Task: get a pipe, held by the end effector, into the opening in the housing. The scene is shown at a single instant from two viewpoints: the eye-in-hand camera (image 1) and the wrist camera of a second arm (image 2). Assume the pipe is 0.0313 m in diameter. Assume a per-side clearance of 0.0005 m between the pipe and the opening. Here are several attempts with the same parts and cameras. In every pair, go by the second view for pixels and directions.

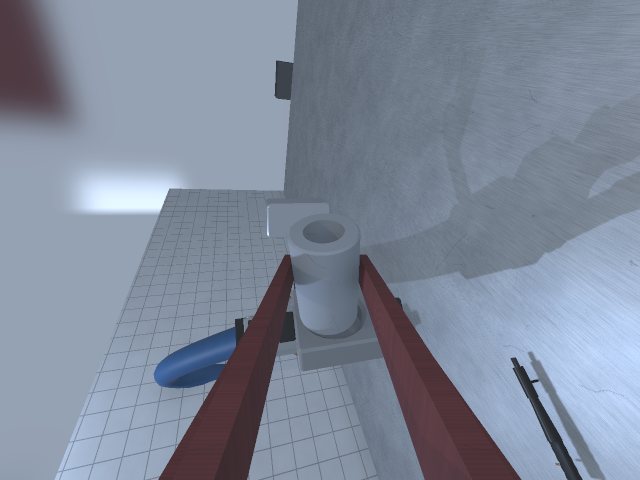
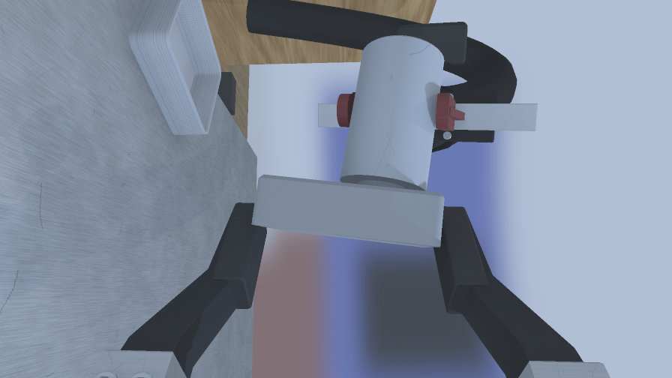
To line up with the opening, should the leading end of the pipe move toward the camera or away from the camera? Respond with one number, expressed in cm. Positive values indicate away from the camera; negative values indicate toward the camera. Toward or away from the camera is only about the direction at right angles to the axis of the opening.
-0.14

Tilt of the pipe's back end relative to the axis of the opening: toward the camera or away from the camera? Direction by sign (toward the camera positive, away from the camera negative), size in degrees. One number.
-3
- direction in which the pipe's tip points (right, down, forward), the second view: [-0.17, 0.97, -0.19]

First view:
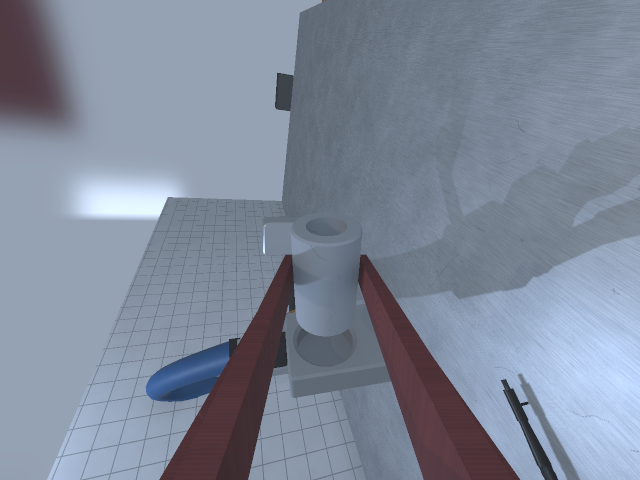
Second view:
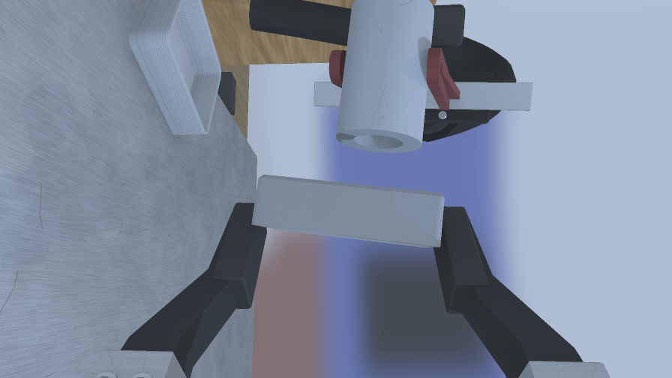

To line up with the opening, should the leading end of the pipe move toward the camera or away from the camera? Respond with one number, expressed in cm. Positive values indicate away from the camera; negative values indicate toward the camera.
0.00

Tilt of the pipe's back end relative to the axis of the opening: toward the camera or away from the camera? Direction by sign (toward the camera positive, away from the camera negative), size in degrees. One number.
0
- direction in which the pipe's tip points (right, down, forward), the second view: [-0.12, 0.98, -0.13]

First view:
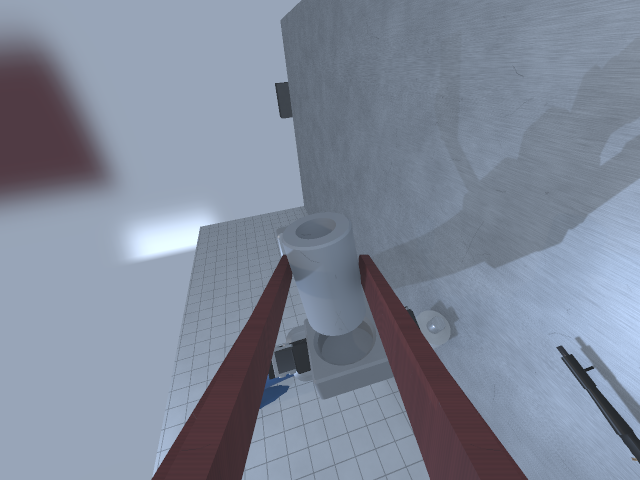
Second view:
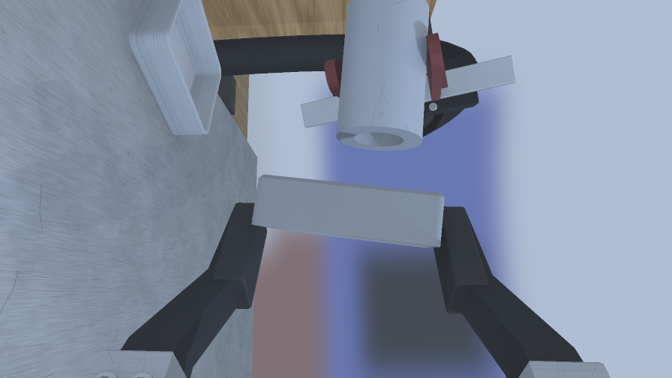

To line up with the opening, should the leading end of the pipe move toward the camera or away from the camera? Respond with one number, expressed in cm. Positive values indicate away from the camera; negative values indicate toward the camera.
-0.04

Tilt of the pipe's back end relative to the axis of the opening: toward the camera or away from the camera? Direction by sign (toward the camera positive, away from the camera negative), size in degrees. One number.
-1
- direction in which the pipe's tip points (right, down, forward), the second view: [-0.08, 0.98, -0.15]
